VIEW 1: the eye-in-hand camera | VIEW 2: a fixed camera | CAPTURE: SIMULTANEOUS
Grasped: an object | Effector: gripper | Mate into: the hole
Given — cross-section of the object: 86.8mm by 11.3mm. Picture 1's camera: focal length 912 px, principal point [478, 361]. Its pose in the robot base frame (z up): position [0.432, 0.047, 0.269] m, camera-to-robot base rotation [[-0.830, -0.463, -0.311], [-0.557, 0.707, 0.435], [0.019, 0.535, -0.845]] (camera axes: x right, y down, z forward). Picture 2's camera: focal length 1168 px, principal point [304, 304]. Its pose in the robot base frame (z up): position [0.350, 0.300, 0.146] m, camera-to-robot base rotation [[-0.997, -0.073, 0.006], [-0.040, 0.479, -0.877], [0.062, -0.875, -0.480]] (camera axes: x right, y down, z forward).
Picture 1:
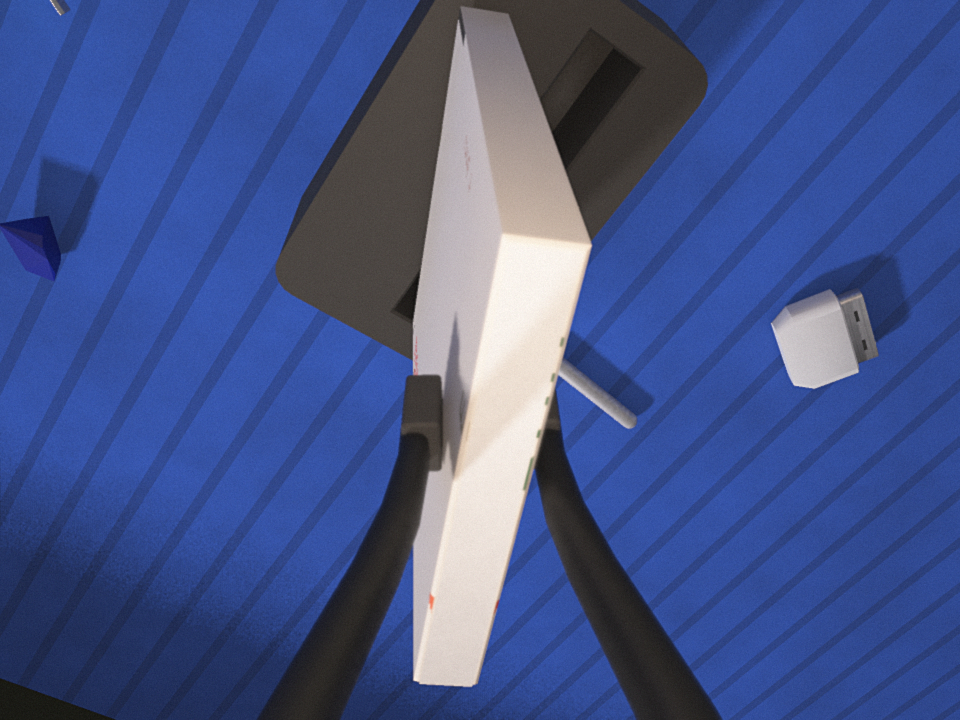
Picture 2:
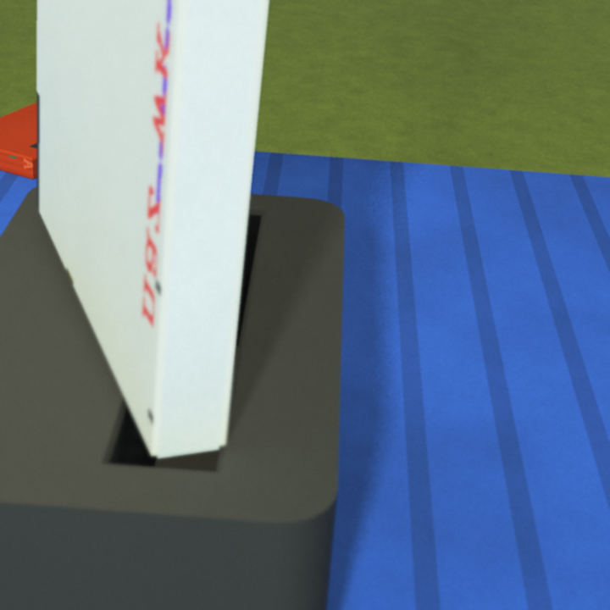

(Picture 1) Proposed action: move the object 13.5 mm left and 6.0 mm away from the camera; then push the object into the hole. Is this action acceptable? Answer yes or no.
No. That move goes the wrong way. Tilt the object's back end 2° left, pivoting on its leading end. Turn it 24° clockwise, as seen from its back end. Shift the object 13.5 mm right and 6.0 mm away from the camera. Then guide it straight in.

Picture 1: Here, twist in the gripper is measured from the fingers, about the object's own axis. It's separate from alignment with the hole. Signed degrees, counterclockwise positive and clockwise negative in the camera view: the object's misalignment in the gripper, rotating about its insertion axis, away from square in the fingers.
-11°
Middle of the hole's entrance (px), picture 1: [508, 199]
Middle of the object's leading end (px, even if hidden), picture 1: [455, 182]
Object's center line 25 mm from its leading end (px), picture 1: [460, 224]
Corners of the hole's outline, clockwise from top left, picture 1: [590, 32], [642, 69], [440, 337], [393, 311]
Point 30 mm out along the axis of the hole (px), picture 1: [514, 248]
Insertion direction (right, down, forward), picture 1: [-0.02, -0.53, 0.84]
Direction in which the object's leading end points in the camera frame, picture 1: [-0.06, -0.56, 0.83]
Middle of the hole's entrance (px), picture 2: [199, 312]
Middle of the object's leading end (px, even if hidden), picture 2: [116, 309]
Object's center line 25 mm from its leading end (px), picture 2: [121, 179]
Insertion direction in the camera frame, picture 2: [-0.06, 0.87, 0.48]
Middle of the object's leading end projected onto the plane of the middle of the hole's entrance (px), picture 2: [116, 316]
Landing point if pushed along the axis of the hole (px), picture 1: [456, 180]
